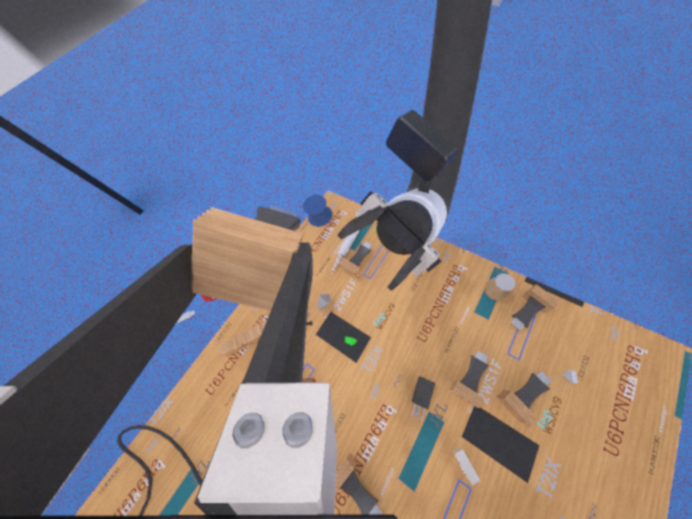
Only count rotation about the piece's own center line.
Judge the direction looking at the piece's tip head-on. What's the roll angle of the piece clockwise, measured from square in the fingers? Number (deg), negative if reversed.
-19

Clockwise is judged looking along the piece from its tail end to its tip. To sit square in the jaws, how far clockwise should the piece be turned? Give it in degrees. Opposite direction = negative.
-19
